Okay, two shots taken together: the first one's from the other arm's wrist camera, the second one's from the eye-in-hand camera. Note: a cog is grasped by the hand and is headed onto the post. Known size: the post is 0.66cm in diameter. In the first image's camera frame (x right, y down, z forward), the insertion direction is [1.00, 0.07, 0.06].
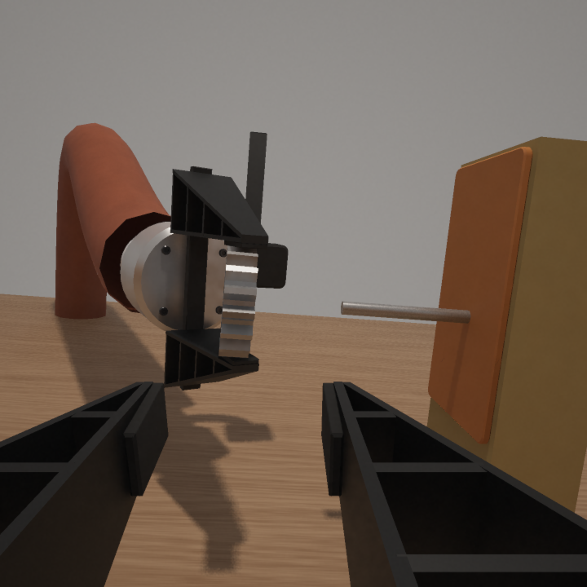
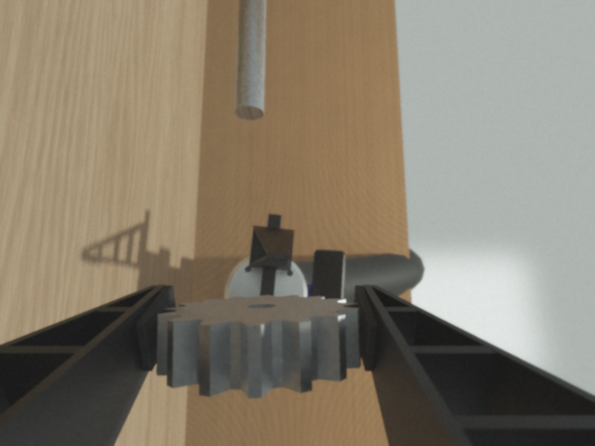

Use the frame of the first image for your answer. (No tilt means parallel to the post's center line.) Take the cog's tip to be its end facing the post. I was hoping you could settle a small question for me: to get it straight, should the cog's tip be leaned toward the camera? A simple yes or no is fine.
Yes
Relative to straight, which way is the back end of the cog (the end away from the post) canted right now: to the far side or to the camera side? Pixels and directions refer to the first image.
Camera side
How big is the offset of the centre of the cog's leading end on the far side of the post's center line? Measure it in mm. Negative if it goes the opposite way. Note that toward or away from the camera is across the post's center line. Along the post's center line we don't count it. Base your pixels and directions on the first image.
-17
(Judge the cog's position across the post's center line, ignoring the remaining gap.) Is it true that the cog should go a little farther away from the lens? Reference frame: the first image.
Yes
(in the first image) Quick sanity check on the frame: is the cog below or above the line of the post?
Below
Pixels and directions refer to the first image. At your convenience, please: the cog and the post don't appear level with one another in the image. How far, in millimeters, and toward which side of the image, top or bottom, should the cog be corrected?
Toward the top, 1 mm
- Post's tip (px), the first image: (341, 307)
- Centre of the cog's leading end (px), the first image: (251, 302)
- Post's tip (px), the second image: (249, 113)
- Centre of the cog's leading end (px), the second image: (261, 306)
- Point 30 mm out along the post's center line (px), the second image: (245, 242)
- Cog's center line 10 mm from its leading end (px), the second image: (262, 346)
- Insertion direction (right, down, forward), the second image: [0.00, -0.98, 0.18]
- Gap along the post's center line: 44 mm
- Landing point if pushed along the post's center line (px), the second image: (264, 143)
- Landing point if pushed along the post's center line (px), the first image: (348, 310)
